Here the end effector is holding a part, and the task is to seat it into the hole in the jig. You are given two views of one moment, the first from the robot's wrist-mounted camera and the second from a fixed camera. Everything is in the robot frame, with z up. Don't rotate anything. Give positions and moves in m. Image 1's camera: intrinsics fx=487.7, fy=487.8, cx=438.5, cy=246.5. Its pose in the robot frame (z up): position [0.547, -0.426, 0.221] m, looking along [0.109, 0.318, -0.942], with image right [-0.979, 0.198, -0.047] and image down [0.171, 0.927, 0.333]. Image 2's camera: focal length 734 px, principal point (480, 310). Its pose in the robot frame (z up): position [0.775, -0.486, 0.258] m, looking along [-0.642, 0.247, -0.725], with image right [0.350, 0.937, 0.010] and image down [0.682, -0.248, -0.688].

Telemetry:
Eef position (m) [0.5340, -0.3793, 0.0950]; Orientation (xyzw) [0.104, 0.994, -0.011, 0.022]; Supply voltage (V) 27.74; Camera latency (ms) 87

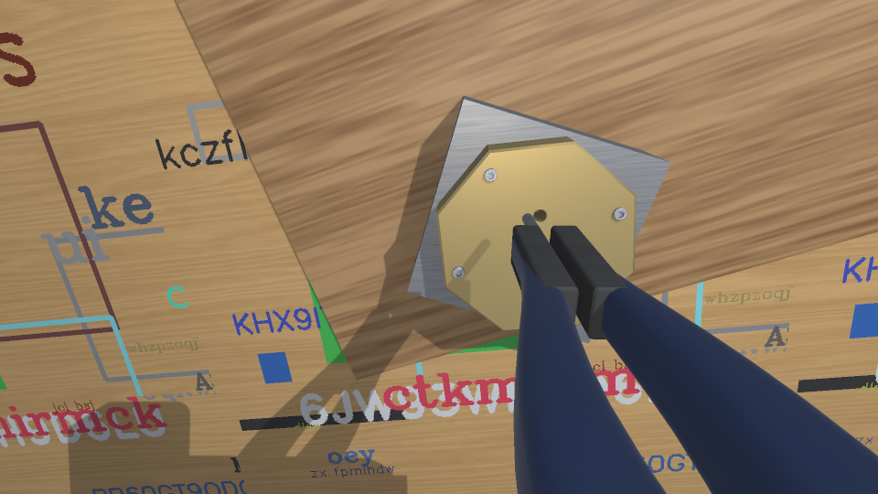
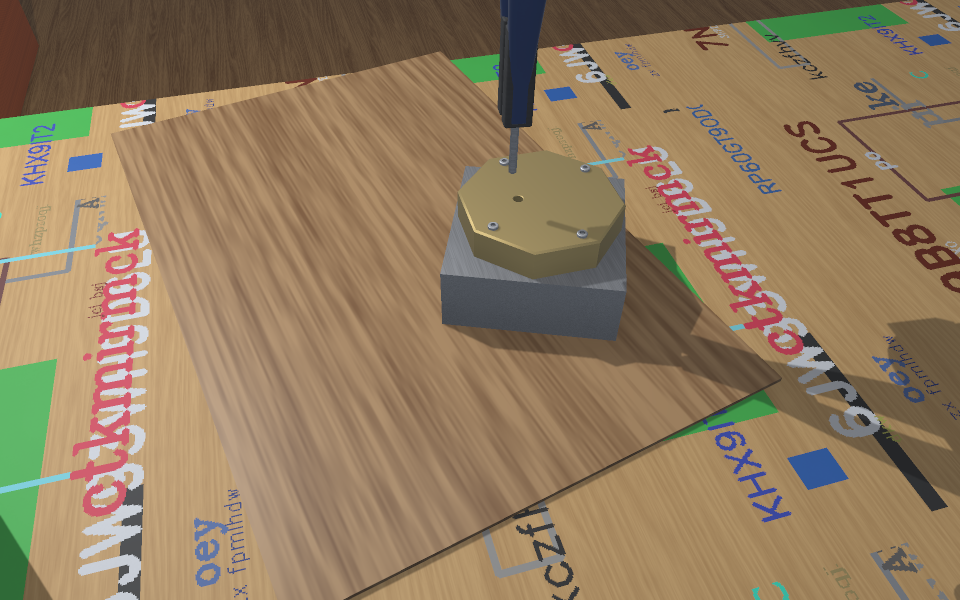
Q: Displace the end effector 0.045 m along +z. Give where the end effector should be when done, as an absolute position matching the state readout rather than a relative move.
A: [0.5340, -0.3793, 0.1400]

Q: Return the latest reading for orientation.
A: [0.104, 0.994, -0.011, 0.022]
